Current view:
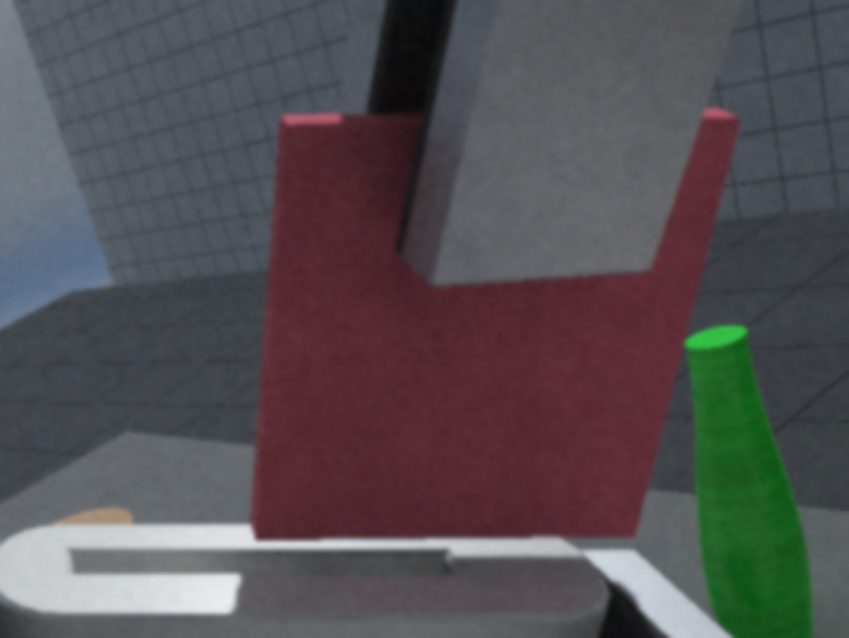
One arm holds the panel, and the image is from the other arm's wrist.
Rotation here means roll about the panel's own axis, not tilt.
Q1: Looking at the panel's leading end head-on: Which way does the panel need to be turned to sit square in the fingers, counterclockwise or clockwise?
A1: Clockwise
